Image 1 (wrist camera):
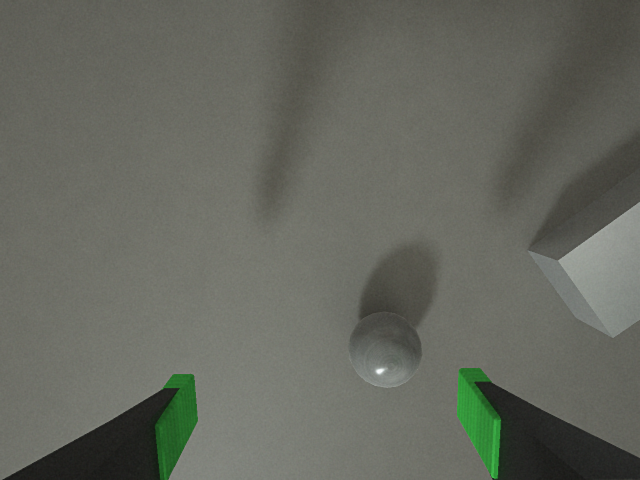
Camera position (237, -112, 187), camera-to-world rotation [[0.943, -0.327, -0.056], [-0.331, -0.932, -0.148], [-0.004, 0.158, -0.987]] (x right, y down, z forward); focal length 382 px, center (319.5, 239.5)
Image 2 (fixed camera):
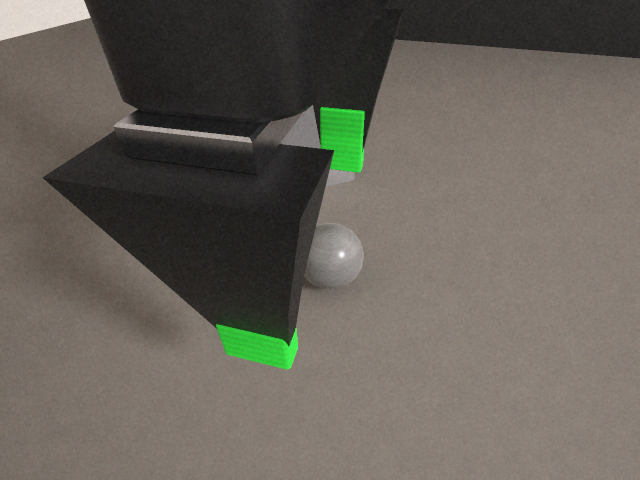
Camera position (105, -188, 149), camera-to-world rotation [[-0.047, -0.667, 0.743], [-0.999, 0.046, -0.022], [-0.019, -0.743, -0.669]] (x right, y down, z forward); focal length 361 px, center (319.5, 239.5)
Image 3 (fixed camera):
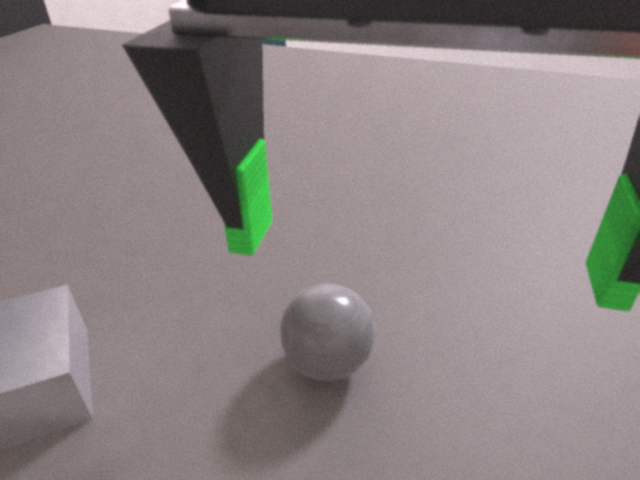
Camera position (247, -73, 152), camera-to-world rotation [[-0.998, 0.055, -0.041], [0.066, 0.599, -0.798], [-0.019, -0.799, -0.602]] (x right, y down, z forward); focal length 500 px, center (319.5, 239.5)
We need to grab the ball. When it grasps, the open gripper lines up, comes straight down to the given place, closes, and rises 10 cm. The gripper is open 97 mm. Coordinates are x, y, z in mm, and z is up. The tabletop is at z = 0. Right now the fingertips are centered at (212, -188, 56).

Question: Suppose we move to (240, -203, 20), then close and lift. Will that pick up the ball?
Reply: Yes.

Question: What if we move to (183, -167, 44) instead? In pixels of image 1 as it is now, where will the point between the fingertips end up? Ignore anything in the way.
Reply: (238, 354)

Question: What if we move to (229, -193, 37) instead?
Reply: (366, 370)

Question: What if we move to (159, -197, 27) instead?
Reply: (221, 412)

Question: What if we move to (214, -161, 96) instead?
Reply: (300, 389)

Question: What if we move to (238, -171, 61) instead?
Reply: (380, 339)

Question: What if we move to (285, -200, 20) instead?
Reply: (483, 326)

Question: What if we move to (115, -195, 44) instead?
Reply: (111, 464)
